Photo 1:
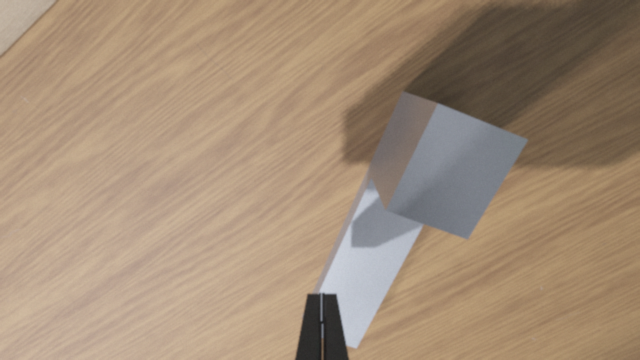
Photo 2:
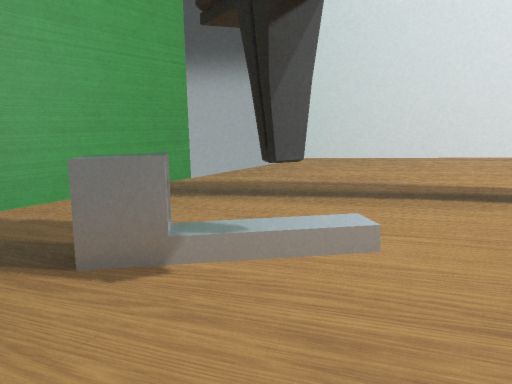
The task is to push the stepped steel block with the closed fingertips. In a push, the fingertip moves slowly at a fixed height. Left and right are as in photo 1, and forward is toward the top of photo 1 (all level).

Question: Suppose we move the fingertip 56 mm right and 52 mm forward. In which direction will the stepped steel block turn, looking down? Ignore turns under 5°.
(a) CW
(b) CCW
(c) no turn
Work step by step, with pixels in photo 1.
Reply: The push goes from (321, 305) to (481, 185).
In photo 1, it goes mostly right.
The center of mass is at (400, 205). Projected to the push's height, it's at (416, 234).
The push's line passes through the center of mass.
Pushing right, through the center of mass, slides it with almost no turn.
Answer: c

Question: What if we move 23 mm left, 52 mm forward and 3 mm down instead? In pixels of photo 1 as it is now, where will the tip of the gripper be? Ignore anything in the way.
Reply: (258, 181)

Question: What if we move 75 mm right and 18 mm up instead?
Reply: (537, 342)

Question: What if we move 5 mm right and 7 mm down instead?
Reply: (332, 294)

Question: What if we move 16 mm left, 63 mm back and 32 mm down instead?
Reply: (292, 357)

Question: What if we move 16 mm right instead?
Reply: (361, 306)
